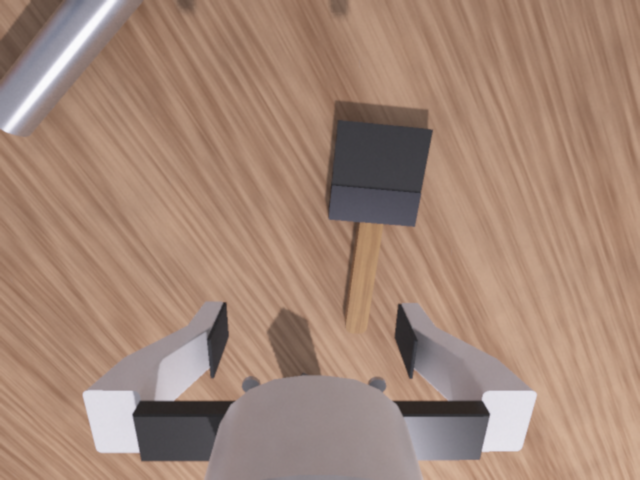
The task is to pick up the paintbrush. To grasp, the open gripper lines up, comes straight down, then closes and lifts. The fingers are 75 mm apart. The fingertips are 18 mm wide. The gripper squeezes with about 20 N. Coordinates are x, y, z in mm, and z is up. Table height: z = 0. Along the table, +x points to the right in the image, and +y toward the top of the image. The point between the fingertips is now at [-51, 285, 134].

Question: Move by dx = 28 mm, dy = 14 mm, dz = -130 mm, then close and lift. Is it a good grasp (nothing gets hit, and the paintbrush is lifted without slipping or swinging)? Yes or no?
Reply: No

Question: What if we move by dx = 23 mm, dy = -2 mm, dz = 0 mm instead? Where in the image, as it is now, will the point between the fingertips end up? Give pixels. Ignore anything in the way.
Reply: [362, 323]

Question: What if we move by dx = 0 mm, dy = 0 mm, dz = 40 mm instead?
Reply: [312, 383]

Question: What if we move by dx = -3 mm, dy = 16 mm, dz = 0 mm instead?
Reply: [306, 287]

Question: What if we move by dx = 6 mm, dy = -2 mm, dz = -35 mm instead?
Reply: [322, 287]

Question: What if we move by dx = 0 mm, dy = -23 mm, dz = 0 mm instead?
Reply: [312, 362]

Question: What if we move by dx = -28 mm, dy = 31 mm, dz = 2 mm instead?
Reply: [243, 259]

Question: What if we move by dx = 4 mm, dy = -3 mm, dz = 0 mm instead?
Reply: [321, 324]

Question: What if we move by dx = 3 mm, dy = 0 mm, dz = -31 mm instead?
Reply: [318, 288]
